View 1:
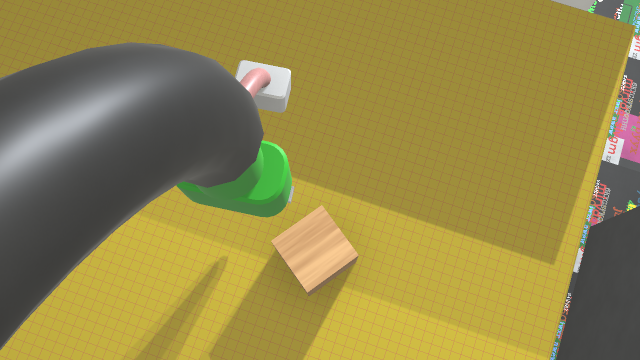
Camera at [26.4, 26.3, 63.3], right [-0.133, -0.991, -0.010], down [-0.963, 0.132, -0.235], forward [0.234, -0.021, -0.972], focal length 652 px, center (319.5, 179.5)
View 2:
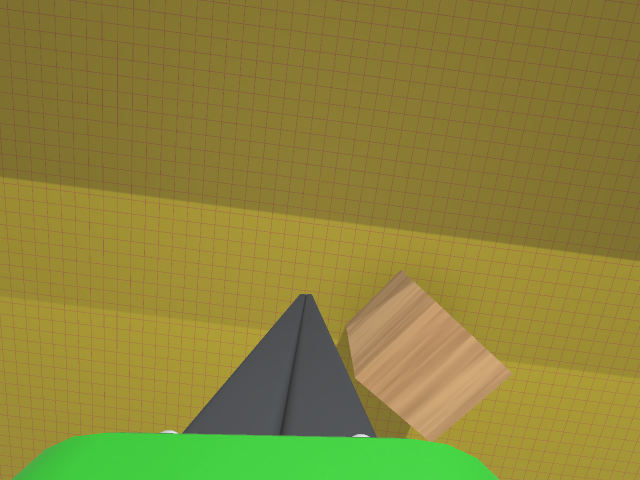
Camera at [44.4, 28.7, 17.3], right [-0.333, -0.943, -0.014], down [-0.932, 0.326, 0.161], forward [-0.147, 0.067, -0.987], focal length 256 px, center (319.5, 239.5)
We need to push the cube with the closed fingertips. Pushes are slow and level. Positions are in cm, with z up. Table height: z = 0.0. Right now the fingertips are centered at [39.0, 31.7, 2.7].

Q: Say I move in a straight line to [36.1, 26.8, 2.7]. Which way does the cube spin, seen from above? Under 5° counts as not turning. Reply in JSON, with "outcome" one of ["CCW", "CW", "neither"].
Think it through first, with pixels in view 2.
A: The push goes from [306, 299] to [397, 317].
In view 2, it goes mostly right.
The center of mass is at [414, 344].
The push's line passes above the center of mass.
Pushing right, above the center of mass, turns it clockwise.
Answer: {"outcome": "CW"}
